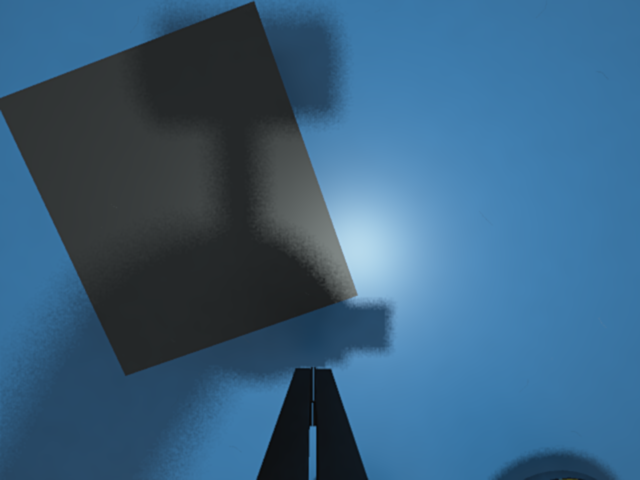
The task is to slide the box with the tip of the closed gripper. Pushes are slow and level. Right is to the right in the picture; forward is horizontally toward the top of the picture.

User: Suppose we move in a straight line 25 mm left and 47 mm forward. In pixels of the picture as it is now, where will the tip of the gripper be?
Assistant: (254, 275)

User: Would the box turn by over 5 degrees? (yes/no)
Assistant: no
